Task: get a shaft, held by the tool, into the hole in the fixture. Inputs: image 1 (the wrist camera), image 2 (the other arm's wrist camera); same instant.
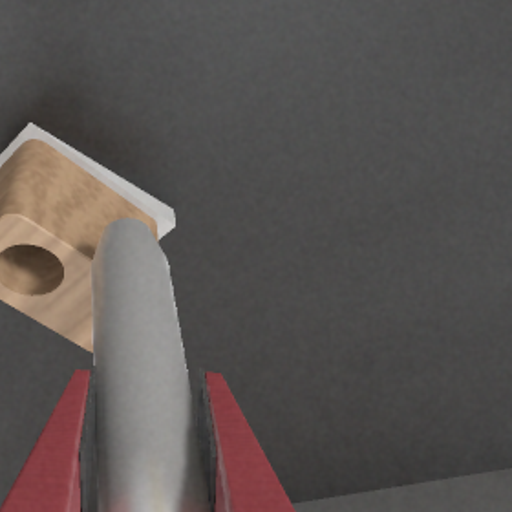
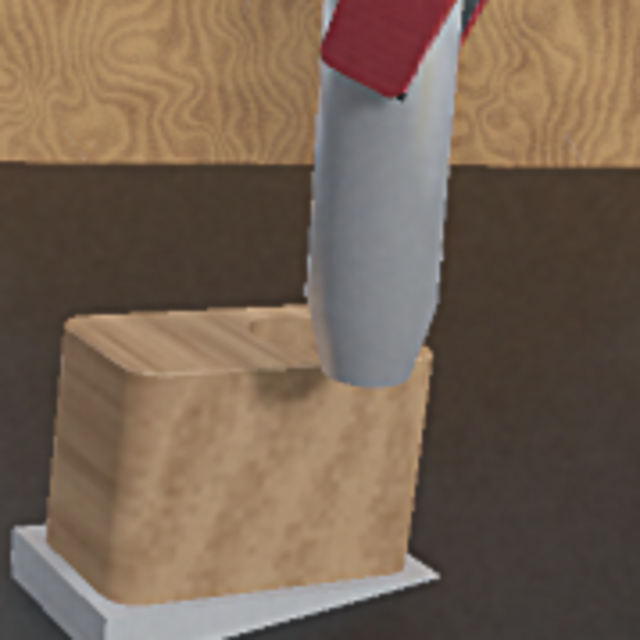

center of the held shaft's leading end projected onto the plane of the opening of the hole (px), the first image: [126, 227]
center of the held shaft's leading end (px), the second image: [365, 370]
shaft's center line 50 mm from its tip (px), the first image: [143, 400]
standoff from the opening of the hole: 4 mm
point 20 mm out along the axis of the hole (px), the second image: [321, 222]
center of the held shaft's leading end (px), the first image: [126, 237]

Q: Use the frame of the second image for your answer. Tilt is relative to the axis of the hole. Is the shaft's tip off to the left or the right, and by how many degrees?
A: The right, 3°

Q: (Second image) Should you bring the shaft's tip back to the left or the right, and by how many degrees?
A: The left, 3°
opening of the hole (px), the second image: [308, 333]

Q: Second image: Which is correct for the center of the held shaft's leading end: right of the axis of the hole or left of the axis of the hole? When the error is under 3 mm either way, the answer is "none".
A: right

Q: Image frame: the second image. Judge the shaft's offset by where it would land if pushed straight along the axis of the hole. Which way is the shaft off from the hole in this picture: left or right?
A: right
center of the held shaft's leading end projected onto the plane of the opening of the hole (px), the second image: [362, 397]
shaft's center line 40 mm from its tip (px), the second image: [384, 123]
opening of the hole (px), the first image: [29, 270]

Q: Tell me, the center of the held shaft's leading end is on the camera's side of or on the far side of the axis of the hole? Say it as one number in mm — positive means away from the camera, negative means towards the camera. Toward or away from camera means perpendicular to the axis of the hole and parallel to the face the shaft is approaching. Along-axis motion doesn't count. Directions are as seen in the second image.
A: -33

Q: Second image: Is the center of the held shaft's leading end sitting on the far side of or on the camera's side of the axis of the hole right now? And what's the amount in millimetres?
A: camera's side, 33 mm
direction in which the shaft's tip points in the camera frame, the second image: [-0.03, 0.96, 0.29]
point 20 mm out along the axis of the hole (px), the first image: [17, 322]

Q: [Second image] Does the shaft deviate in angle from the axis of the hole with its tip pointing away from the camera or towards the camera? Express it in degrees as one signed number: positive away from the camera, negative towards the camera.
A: 5

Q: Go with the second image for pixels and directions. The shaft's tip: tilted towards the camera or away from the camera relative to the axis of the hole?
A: away
